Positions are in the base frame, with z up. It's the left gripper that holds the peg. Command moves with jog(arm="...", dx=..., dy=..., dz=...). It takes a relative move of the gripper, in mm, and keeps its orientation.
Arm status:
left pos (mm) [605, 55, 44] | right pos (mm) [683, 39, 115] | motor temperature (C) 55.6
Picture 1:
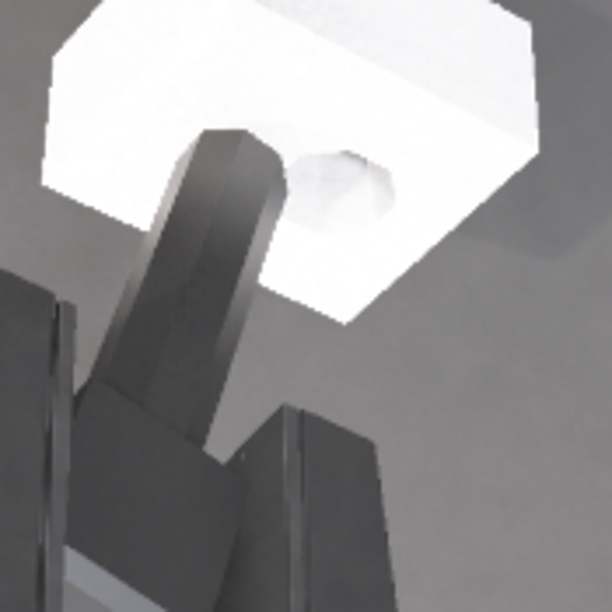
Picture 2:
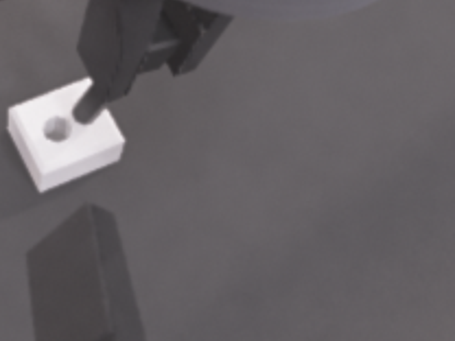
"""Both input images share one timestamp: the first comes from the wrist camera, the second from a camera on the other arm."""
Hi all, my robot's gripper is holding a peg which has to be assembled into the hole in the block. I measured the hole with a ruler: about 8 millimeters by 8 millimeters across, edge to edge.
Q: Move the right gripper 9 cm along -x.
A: jog(arm="right", dx=-90, dy=0, dz=0)
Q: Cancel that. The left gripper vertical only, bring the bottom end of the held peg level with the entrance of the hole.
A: jog(arm="left", dx=0, dy=0, dz=-2)
